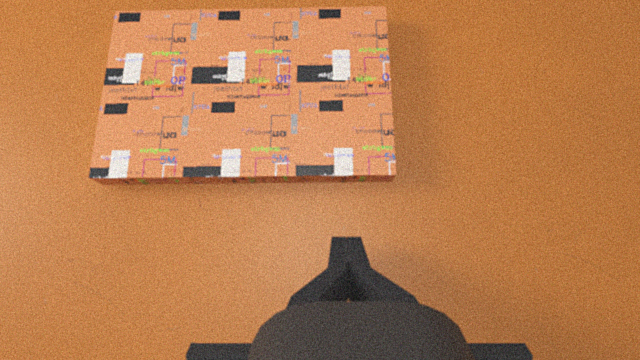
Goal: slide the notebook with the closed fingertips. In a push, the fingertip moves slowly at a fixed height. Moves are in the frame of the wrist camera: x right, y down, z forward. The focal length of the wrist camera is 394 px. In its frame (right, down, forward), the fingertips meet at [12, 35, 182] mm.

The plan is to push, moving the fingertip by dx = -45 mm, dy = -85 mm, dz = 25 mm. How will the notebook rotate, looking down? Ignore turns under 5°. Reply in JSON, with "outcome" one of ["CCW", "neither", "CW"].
{"outcome": "CCW"}
